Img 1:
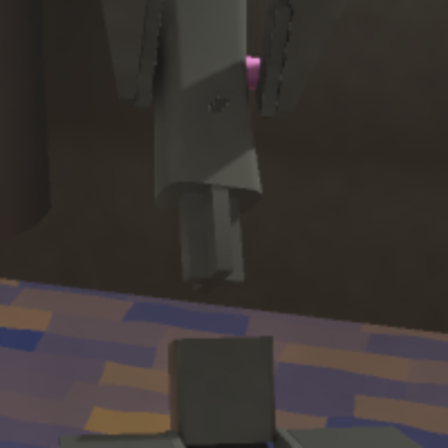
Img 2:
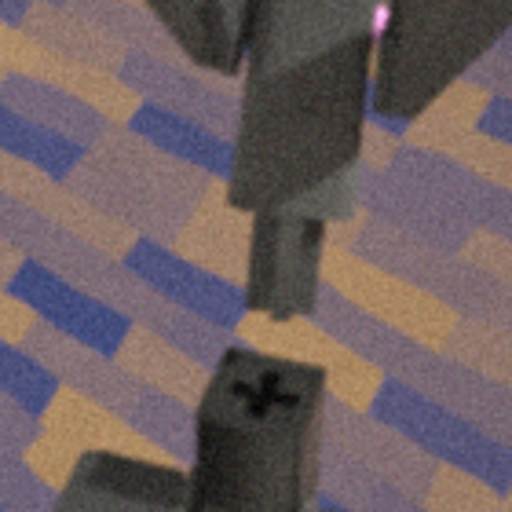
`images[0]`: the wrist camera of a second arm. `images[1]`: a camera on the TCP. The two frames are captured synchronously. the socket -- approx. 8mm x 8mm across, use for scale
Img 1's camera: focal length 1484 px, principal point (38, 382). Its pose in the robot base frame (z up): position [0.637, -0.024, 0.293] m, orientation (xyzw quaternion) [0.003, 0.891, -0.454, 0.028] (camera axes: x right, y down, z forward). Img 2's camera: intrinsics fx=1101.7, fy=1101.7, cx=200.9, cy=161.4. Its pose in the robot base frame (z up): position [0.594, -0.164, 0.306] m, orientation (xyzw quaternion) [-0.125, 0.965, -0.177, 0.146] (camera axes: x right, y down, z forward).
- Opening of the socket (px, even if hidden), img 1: (218, 340)
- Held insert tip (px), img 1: (213, 282)
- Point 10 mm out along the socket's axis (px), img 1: (216, 262)
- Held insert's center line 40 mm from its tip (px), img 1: (196, 19)
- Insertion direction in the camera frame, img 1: [0.03, 1.00, -0.03]
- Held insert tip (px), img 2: (278, 308)
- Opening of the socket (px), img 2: (262, 391)
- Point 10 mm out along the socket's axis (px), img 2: (264, 321)
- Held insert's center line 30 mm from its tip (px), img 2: (310, 42)
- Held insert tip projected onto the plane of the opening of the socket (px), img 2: (276, 363)
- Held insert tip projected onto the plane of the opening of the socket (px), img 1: (215, 342)
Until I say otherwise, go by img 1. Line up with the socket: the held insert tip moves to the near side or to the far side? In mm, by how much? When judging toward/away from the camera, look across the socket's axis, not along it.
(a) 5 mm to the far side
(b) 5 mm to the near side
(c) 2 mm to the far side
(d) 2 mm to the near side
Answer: b
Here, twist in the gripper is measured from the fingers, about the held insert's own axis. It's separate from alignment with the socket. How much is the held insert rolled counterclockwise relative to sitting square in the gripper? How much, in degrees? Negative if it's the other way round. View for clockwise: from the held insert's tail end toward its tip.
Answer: +15.9
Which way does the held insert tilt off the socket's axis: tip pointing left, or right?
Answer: Right
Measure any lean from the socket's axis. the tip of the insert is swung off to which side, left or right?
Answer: right
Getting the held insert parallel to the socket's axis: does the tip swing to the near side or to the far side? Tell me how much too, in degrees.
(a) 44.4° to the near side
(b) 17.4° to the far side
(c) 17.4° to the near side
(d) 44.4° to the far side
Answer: b
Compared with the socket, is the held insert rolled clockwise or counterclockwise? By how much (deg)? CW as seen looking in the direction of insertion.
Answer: Counterclockwise, 17.8°
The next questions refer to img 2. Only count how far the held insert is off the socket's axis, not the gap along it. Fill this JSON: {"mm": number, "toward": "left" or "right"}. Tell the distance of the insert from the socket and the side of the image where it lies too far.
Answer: {"mm": 2, "toward": "right"}
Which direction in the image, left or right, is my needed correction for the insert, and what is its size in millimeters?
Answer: Left, 2 mm
